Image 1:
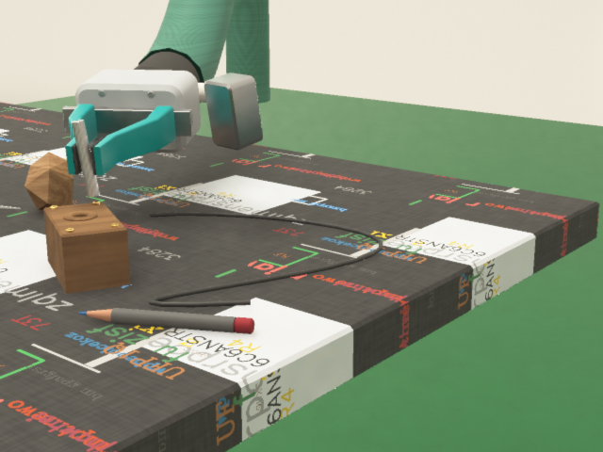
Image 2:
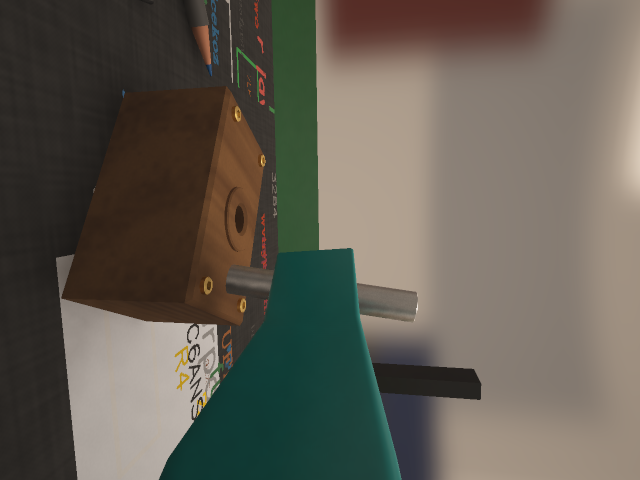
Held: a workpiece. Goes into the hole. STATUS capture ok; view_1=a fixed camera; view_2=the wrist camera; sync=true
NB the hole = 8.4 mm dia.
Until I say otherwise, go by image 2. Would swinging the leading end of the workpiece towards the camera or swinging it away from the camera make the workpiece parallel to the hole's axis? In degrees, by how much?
Away, 5°

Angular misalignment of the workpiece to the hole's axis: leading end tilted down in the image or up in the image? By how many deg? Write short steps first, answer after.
Leading end at (231, 278)
30 mm back along its center line: (350, 297)
If it were straight, that would be at (351, 281)
The difference has a component of 16.6 px down in the image
At about 4.18 px/mm, that's 16.6 / 4.18 = 4.0 mm
Its rear end leans asin(4.0 / 30) = 8° that way, so its leading end points up in the image
=> Up, 8°

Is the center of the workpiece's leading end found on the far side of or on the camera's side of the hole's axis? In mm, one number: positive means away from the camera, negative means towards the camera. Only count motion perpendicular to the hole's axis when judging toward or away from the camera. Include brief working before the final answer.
Image 2: leading end at (231, 278), hole at (241, 219)
Image 1: leading end at (93, 195), hole at (80, 214)
Let g be the gap along the axis, d the offset away from image 2's camera, and s the offset downward in image 2
s ≈ 16.3 mm
In image 2 it looks -2.8 mm out along the axis: 0.93 g + 0.37 d - 0.03 s = -2.8
In image 1 it looks 8.7 mm across the axis (right is positive): -0.87 d - 0.49 s = 8.7
Solving: g = 5.1 mm, d = -19.2 mm
=> -19.2

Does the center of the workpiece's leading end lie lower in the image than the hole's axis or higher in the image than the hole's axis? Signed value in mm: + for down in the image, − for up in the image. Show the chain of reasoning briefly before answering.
Leading end at (231, 278), hole at (241, 219)
Gap along the axis ≈ 5.0 mm
Pushed straight in, it lands at (212, 278)
Its miss has a component of 58.8 px down in the image
Scale that way ≈ 3.6 px/mm
Offset = 58.8 / 3.6 = 16.3 mm
=> 16.3
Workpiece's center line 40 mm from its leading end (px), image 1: (79, 130)
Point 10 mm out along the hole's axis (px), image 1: (79, 198)
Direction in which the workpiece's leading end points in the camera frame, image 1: [0.16, 0.96, 0.24]
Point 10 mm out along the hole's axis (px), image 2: (273, 219)
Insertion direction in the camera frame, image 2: [-0.99, -0.01, 0.17]
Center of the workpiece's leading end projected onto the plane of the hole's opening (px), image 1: (94, 203)
